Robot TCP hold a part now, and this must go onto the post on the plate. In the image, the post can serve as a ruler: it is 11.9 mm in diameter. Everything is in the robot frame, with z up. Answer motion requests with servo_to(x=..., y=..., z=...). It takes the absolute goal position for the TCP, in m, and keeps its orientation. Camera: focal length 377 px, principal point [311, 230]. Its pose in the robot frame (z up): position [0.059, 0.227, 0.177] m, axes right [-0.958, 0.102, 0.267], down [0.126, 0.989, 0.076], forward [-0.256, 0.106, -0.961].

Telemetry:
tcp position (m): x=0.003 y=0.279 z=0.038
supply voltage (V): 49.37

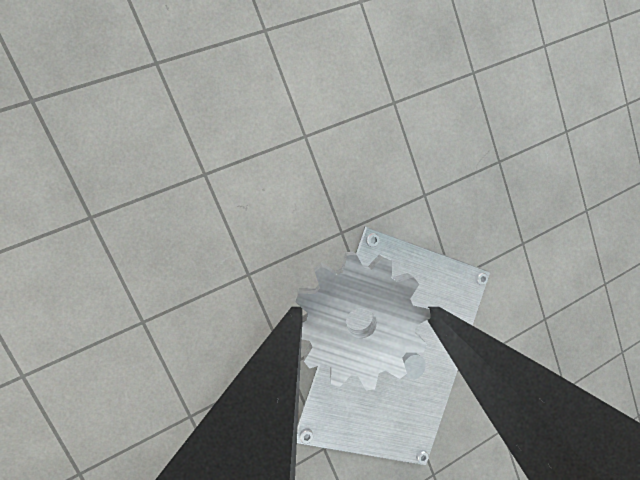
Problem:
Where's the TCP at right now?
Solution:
x=0.003 y=0.279 z=0.038
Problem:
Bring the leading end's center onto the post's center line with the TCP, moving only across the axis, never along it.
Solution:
servo_to(x=-0.026, y=0.312, z=0.038)
